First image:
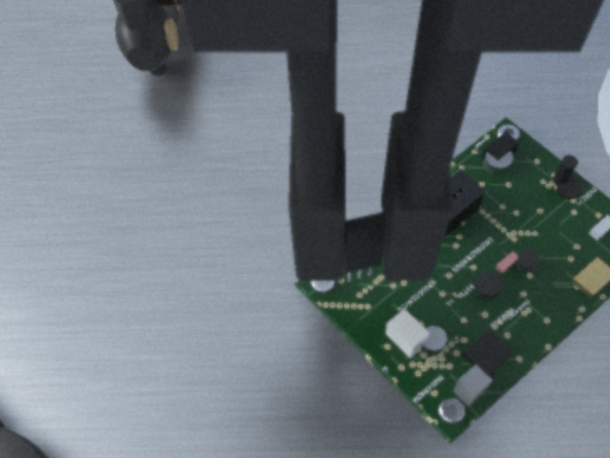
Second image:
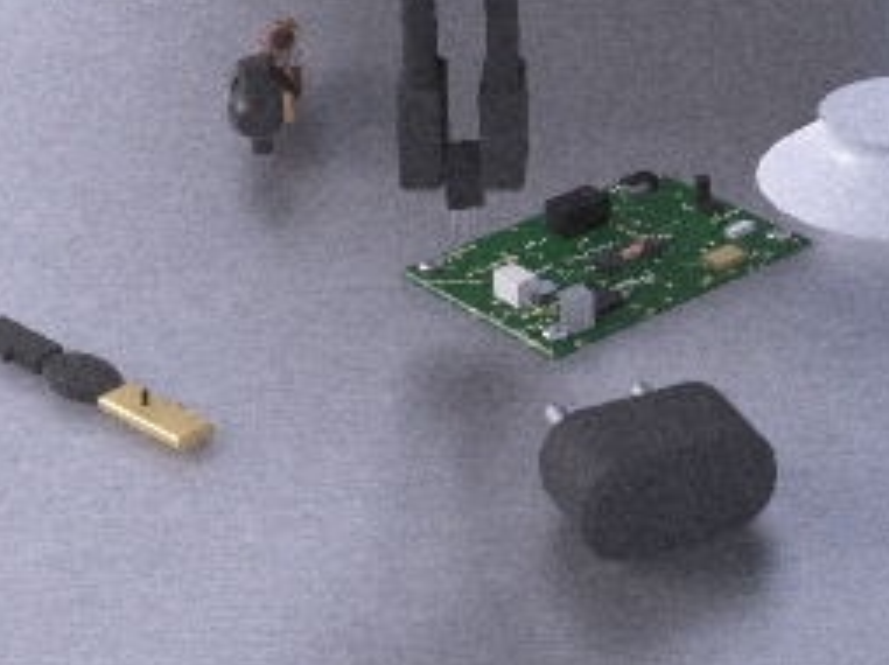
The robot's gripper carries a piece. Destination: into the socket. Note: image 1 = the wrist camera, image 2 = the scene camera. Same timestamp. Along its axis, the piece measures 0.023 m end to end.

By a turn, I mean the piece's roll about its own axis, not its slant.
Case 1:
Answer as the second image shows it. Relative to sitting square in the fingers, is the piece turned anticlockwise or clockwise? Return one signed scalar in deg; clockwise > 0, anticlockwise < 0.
-15
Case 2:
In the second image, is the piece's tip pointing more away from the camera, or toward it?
Away
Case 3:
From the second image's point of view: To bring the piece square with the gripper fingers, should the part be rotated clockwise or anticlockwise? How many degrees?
Clockwise, 15°
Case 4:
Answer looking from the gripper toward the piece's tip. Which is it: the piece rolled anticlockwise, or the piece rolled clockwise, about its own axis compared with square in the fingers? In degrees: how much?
Anticlockwise, 15°
